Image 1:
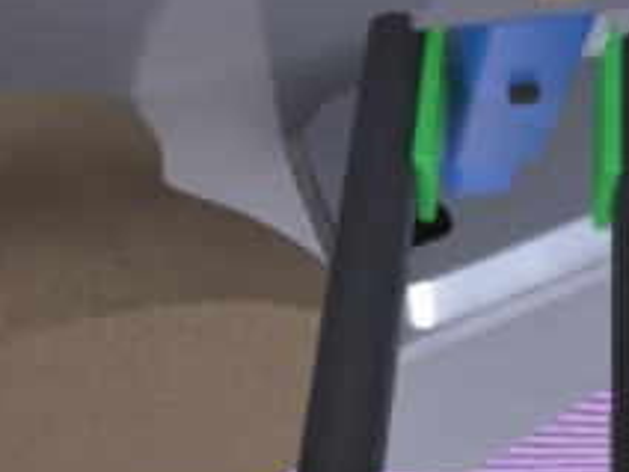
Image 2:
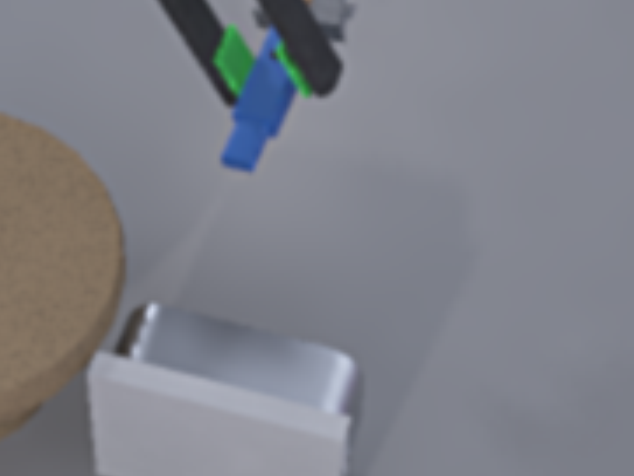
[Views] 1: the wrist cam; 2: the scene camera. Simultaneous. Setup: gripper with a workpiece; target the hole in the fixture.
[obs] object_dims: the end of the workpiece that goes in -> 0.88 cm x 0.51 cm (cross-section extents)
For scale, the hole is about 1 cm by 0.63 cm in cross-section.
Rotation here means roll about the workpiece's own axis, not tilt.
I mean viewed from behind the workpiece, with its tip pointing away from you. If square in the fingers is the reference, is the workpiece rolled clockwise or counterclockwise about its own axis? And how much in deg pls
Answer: counterclockwise, 15.6 degrees

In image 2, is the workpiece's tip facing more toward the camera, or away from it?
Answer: toward

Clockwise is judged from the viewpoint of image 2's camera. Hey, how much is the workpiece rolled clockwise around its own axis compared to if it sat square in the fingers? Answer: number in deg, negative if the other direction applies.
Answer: 15.6

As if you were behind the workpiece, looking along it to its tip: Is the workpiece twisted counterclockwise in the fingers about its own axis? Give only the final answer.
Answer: yes

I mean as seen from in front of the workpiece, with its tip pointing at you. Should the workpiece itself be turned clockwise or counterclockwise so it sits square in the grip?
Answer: counterclockwise
